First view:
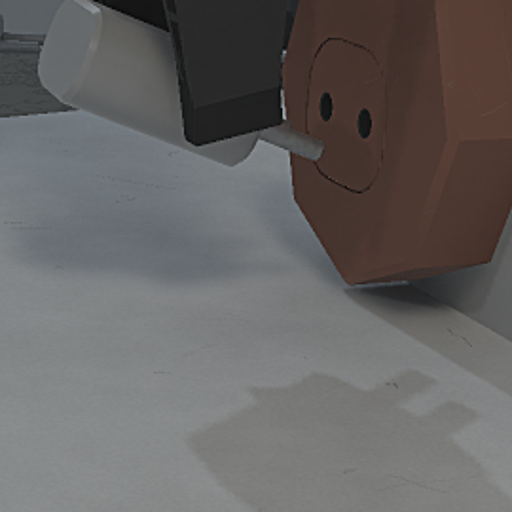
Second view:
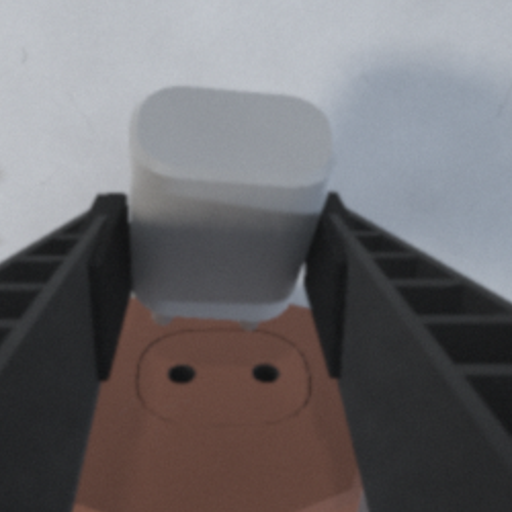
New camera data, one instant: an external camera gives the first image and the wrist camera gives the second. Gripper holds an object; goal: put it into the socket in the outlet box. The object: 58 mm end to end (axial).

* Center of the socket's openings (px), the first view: (344, 115)
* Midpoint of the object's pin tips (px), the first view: (303, 141)
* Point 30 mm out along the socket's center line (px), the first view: (220, 121)
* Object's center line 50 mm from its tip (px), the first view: (101, 60)
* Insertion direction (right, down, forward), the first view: [0.94, -0.12, 0.31]
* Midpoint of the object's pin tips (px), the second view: (205, 320)
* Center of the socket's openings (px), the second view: (223, 373)
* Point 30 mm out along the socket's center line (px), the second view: (228, 262)
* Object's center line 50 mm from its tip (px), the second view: (229, 166)
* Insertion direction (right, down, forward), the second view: [-0.03, 0.84, 0.53]
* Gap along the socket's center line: 1.17 cm
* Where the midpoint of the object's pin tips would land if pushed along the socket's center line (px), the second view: (204, 360)
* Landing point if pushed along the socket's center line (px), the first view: (351, 138)

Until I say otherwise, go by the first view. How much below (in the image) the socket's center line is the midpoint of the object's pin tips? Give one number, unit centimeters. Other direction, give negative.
+0.52

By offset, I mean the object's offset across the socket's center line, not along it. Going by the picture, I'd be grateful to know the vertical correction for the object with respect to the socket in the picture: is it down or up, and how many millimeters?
Up, 5.2 mm

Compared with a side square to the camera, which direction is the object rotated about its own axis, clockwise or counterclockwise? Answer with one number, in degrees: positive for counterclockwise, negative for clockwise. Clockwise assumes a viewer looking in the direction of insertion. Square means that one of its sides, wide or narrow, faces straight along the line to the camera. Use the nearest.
-5

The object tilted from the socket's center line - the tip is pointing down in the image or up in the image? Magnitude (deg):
Down, 22 deg

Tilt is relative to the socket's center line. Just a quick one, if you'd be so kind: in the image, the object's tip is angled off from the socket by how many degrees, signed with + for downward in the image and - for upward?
+22°

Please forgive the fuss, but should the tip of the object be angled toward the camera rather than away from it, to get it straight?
Yes

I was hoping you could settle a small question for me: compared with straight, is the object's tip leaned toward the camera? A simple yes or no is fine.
No

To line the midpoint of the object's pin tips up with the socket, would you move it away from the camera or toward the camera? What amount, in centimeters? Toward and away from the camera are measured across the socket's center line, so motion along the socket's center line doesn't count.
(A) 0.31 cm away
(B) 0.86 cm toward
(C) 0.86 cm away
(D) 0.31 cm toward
A
